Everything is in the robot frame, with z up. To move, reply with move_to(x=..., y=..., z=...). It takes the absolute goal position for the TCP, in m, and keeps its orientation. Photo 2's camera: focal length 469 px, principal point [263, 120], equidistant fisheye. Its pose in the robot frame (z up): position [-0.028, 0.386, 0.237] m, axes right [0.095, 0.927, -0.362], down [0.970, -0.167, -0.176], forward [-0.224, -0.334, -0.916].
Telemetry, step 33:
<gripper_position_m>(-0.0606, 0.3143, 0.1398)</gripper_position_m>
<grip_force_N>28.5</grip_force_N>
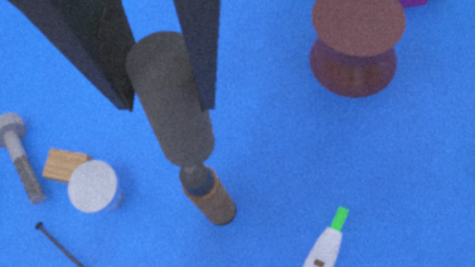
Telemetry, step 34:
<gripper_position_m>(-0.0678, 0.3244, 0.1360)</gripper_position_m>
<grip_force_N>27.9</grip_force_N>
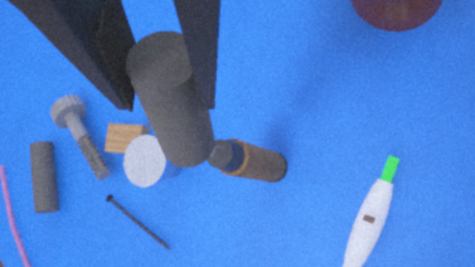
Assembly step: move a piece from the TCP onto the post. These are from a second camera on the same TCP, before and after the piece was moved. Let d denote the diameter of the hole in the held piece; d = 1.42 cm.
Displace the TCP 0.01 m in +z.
move_to(x=-0.0678, y=0.3244, z=0.1460)

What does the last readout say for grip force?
27.9 N
